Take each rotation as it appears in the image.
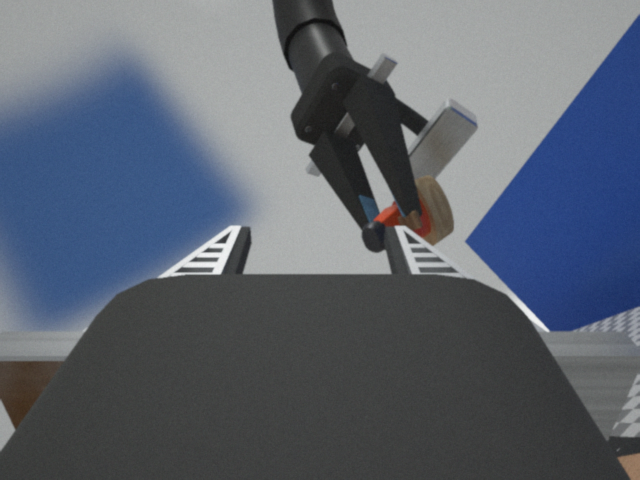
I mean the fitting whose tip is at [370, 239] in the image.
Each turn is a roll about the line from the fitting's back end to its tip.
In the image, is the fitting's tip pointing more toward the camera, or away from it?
Toward
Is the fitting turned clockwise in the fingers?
Yes
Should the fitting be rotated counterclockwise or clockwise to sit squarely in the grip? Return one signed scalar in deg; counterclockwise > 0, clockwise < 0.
24
